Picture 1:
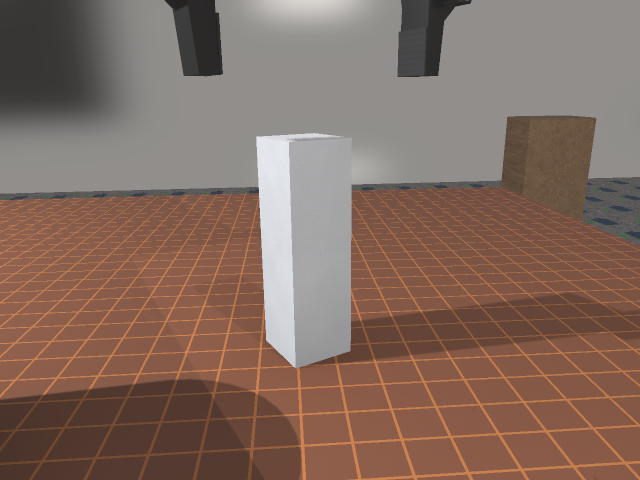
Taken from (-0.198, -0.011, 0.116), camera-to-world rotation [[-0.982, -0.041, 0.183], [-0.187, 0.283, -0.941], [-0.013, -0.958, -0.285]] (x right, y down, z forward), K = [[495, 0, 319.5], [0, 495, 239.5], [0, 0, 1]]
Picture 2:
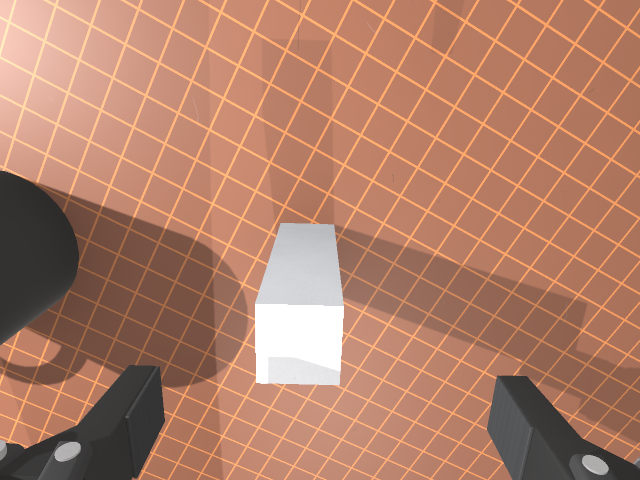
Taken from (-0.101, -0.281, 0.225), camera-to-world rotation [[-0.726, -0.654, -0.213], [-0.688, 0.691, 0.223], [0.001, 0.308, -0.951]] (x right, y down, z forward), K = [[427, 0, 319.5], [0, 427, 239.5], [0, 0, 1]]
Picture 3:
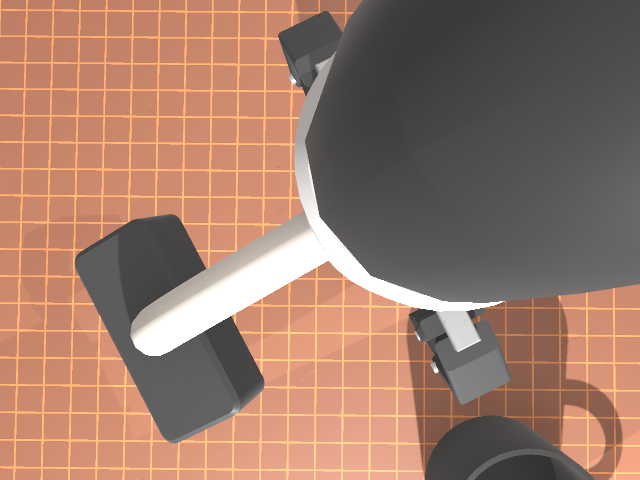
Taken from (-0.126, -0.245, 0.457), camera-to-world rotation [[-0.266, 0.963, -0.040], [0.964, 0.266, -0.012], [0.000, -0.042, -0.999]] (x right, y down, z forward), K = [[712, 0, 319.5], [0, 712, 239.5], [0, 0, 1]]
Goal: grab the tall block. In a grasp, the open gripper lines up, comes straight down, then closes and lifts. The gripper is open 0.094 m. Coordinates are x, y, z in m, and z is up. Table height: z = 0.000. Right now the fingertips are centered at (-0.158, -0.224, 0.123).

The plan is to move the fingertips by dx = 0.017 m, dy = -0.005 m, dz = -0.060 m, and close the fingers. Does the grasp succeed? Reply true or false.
true
